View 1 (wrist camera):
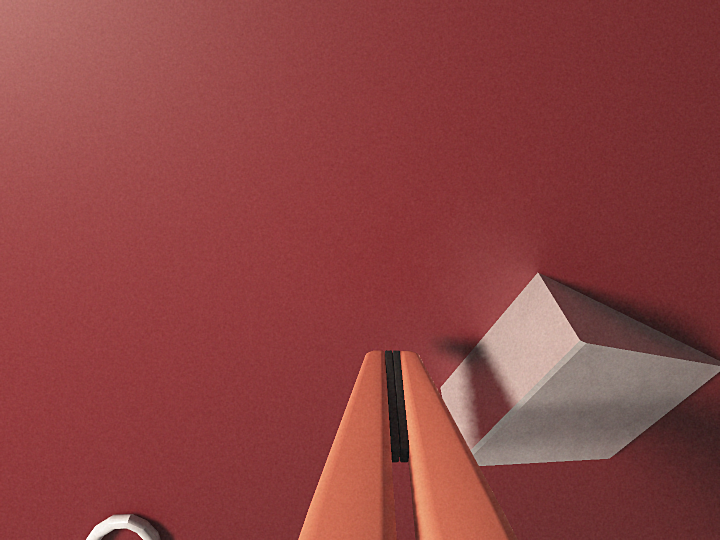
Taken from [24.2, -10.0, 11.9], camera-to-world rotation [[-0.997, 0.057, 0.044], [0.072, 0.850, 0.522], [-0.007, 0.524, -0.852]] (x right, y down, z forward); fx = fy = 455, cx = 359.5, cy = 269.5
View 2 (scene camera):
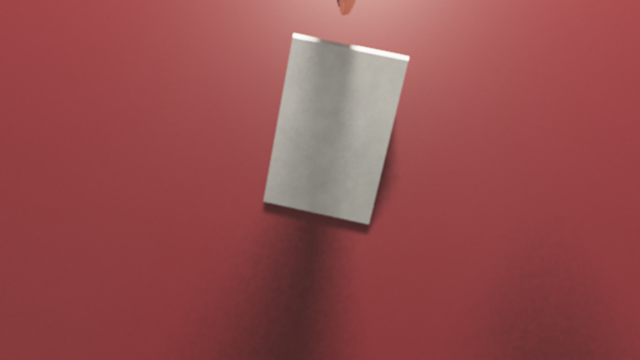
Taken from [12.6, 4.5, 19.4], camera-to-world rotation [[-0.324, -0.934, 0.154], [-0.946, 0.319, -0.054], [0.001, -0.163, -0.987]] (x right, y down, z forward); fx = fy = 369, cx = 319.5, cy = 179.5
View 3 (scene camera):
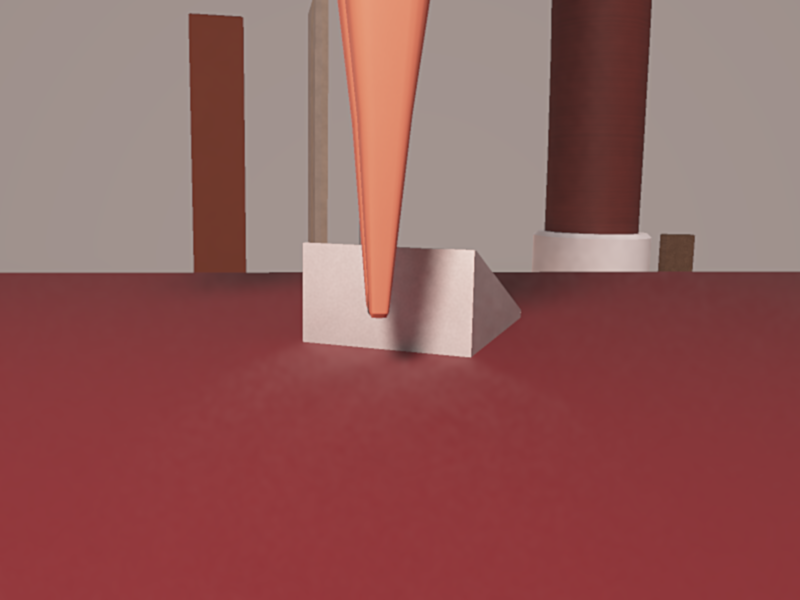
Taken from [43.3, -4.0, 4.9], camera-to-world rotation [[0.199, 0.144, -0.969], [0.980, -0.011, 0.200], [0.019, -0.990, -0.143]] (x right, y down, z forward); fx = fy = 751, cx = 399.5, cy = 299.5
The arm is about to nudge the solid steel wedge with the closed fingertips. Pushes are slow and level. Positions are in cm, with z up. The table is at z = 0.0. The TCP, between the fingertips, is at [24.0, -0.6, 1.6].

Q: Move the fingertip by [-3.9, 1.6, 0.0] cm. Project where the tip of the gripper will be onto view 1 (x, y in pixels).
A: [518, 387]

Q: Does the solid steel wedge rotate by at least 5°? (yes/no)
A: no

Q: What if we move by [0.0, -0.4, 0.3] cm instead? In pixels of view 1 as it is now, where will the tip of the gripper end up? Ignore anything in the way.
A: [392, 351]

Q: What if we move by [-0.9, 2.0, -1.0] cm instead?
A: [419, 378]

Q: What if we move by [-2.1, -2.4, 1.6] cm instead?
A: [479, 322]

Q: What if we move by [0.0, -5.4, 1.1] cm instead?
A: [386, 202]

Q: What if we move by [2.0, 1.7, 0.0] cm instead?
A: [332, 397]

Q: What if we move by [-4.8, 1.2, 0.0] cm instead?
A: [549, 376]

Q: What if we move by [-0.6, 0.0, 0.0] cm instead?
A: [412, 355]

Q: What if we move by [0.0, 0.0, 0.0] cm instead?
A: [393, 355]
